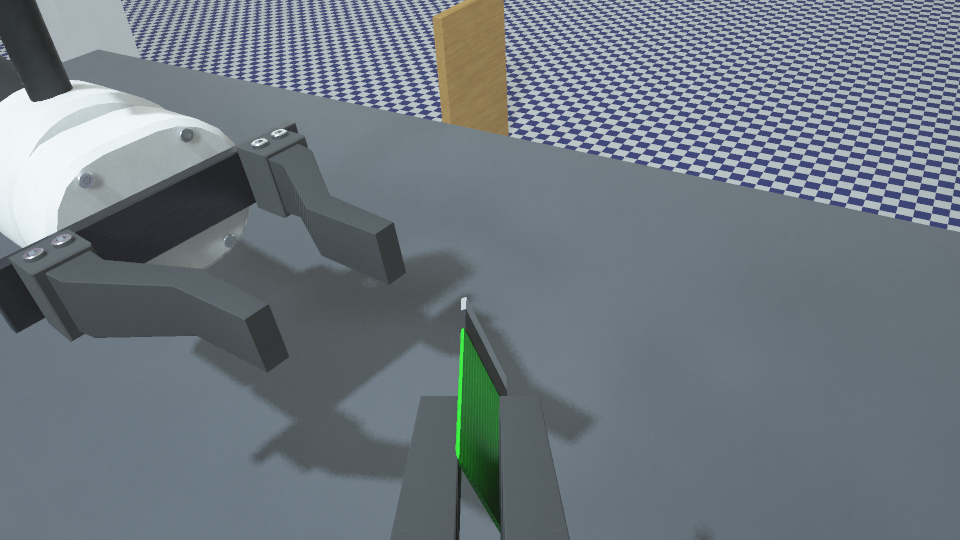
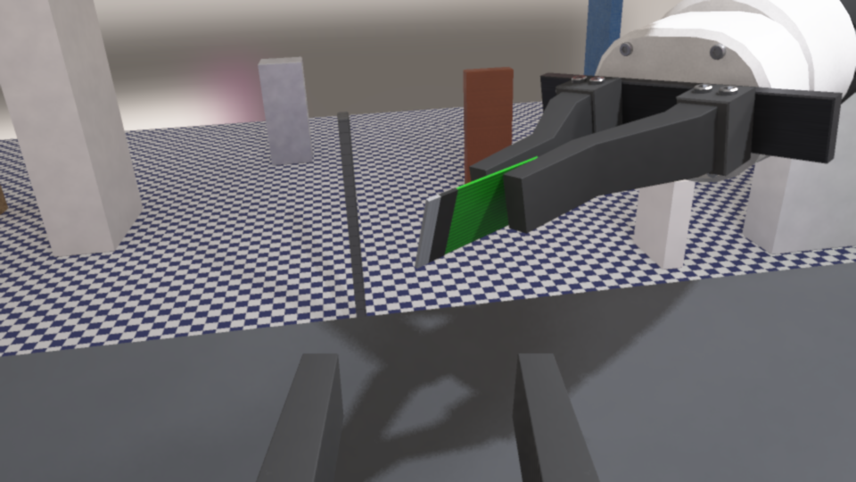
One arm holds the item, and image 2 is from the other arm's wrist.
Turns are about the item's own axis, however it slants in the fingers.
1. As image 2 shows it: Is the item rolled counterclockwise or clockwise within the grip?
Clockwise
